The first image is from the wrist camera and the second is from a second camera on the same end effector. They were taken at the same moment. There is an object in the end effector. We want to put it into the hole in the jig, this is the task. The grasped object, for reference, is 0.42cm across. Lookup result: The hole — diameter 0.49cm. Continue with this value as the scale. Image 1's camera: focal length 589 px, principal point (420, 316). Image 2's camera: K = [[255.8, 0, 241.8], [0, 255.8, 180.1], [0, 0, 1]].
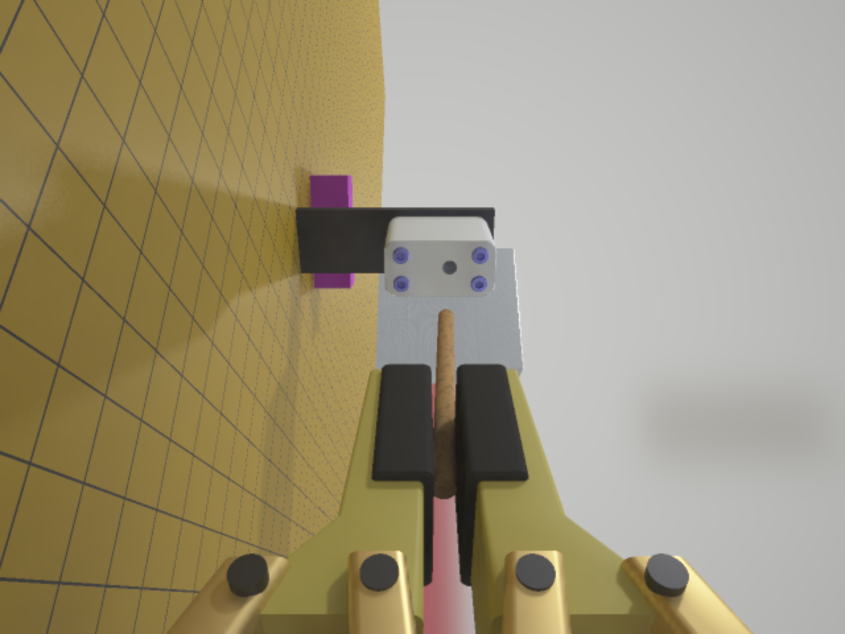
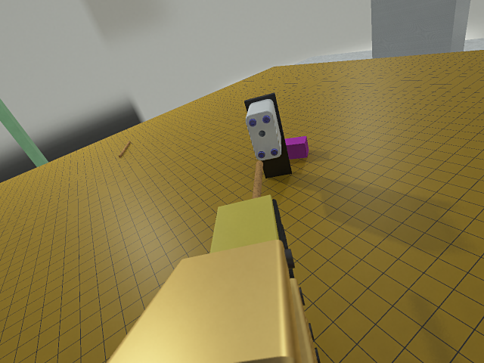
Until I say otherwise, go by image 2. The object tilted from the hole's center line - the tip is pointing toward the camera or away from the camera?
toward
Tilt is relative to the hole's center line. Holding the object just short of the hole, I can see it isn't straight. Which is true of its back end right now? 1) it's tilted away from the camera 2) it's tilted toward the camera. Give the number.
1
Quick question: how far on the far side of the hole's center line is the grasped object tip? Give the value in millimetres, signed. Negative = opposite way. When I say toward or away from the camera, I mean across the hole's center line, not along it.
+2.7
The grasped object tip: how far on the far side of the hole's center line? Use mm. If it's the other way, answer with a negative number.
+2.7
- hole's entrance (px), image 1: (449, 267)
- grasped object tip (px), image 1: (446, 316)
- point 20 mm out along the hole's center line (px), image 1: (452, 290)
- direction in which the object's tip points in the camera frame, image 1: [0.05, -0.41, 0.91]
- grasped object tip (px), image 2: (259, 163)
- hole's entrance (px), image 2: (262, 133)
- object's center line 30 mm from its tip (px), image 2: (256, 195)
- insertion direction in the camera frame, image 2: [0.11, -0.54, 0.83]
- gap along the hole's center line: 39.0 mm
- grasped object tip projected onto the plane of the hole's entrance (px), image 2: (262, 137)
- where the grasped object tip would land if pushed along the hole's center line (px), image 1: (441, 267)
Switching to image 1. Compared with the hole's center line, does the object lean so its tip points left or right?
right
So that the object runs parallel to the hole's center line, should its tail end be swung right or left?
right
